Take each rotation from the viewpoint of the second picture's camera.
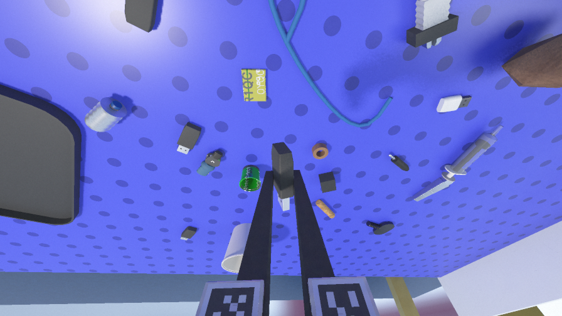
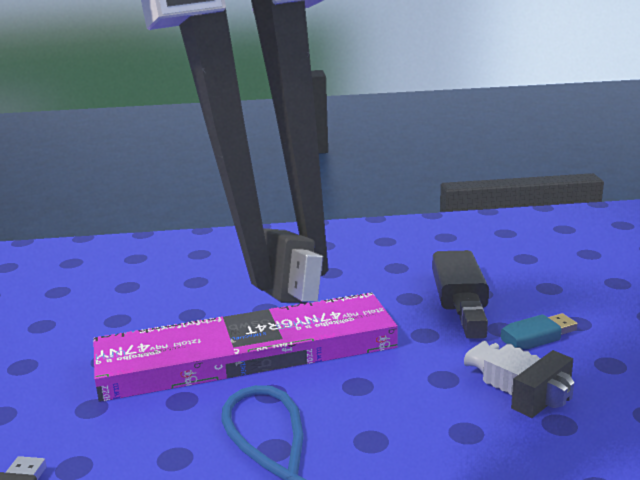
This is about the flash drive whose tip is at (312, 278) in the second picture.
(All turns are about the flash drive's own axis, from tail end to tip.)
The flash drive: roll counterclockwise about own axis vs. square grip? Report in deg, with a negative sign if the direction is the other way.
-17
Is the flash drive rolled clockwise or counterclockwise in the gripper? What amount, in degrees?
clockwise, 17 degrees
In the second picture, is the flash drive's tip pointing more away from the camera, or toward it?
toward
